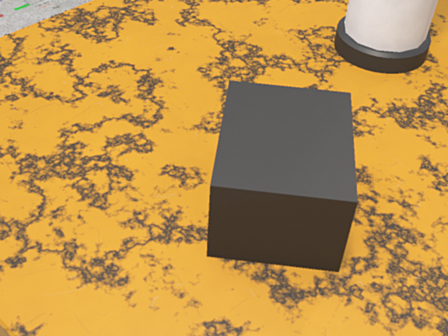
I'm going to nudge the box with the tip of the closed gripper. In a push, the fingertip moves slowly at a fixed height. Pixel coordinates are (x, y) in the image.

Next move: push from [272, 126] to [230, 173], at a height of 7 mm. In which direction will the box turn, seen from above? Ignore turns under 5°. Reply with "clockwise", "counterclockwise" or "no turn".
counterclockwise
